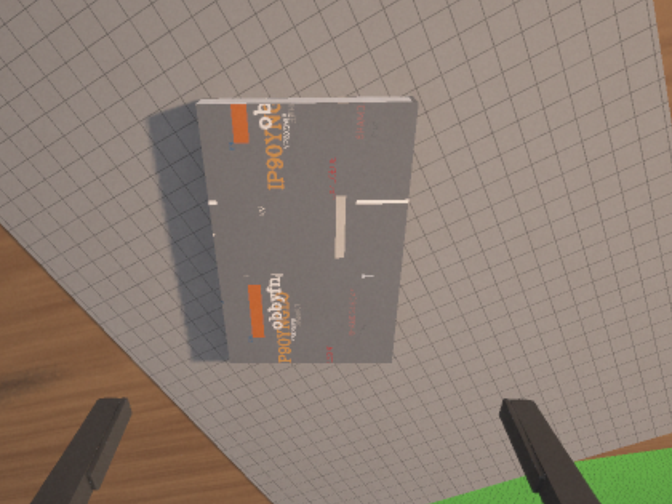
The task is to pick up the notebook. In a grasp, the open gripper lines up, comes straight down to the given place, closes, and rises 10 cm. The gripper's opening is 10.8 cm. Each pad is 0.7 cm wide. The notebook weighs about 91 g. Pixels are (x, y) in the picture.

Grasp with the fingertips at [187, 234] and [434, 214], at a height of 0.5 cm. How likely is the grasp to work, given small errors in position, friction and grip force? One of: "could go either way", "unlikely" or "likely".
likely
